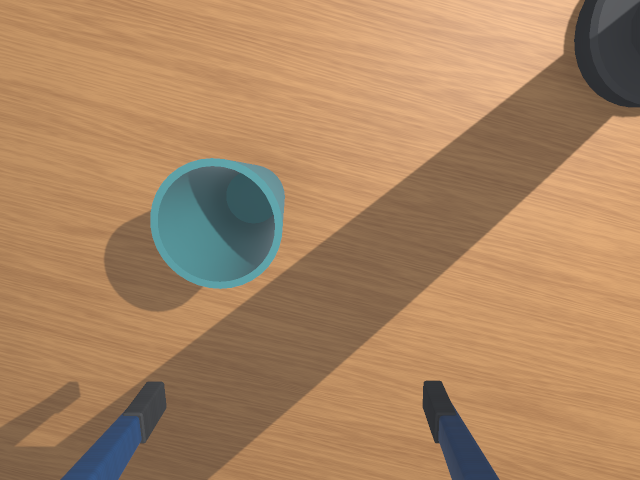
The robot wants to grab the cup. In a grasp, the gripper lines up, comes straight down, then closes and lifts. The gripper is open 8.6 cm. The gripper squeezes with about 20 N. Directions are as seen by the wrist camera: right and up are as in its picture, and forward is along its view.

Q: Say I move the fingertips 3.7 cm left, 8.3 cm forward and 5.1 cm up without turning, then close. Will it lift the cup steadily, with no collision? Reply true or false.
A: true
